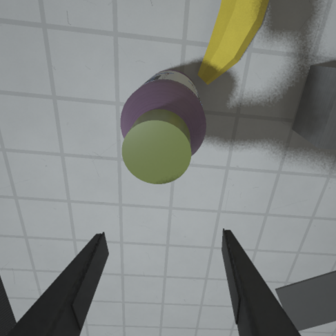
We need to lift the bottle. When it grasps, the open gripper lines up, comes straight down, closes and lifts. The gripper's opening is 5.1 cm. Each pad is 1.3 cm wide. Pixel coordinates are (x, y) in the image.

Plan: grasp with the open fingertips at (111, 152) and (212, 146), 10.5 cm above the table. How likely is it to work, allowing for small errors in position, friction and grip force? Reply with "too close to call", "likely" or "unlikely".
likely
